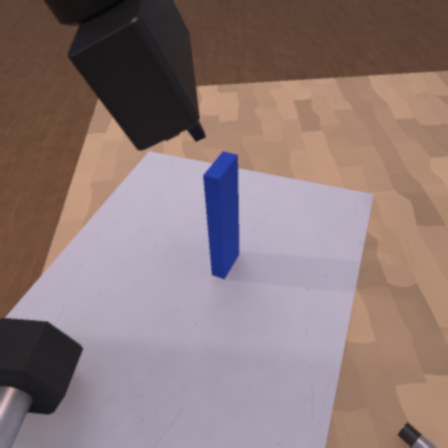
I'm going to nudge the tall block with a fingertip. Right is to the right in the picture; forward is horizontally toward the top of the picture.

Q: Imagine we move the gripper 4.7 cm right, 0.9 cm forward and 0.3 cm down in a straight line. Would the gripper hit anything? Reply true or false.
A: false
